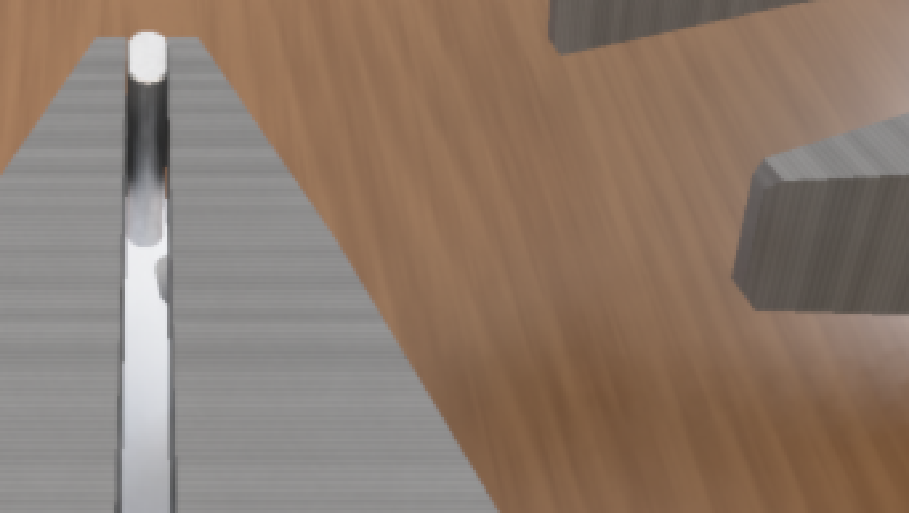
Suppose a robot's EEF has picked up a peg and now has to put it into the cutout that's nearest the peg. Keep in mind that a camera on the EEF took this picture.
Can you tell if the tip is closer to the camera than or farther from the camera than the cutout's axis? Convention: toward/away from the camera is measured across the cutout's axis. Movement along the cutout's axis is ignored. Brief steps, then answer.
Tip at [144, 223], cutout at [178, 279]
Gap along the axis ≈ 12.1 mm
Pushed straight in, it lands at [144, 298]
Its miss has a component of 18.8 px closer to the camera
Scale that way ≈ 6.68 px/mm
Offset = 18.8 / 6.68 = 2.8 mm
Final answer: Closer
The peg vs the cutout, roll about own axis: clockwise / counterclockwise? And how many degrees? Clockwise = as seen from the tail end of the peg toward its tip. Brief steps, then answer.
Across its tip, its midline runs from [126, 223] to [163, 223]
Matched to the cutout, that would run from [126, 225] to [162, 221]
So it's rolled about 9° clockwise
Final answer: Clockwise, 9°
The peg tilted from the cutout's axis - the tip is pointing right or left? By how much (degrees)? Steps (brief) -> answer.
Tip at [144, 223]
20 mm back along its center line: [147, 85]
If it were straight, that would be at [145, 79]
The difference has a component of 2.5 px right
At about 10.32 px/mm, that's 2.5 / 10.32 = 0.2 mm
Its tail end leans asin(0.2 / 20) = 1° that way, so its tip points left
Final answer: Left, 1°
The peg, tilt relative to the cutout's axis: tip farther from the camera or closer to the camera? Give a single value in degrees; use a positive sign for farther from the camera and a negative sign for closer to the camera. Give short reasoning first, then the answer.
Tip at [144, 223]
20 mm back along its center line: [147, 85]
If it were straight, that would be at [145, 79]
The difference has a component of 5.6 px closer to the camera
At about 6.66 px/mm, that's 5.6 / 6.66 = 0.8 mm
Its tail end leans asin(0.8 / 20) = 2° that way, so its tip points farther from the camera
Final answer: +2
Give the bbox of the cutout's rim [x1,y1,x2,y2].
[154, 253, 202, 307]
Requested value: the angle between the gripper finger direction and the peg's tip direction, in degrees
88°
